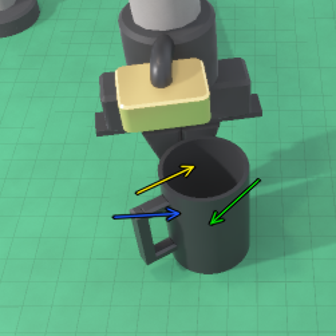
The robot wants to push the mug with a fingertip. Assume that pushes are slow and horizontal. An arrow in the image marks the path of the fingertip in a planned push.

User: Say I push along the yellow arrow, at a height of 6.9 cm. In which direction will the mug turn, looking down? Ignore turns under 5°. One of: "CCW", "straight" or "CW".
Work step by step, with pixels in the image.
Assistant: The push goes from (137, 193) to (193, 166).
In the image, it goes mostly right.
The center of mass is at (200, 215). Projected to the push's height, it's at (198, 190).
The push's line passes above the center of mass.
Pushing right, above the center of mass, turns it clockwise.
Answer: CW
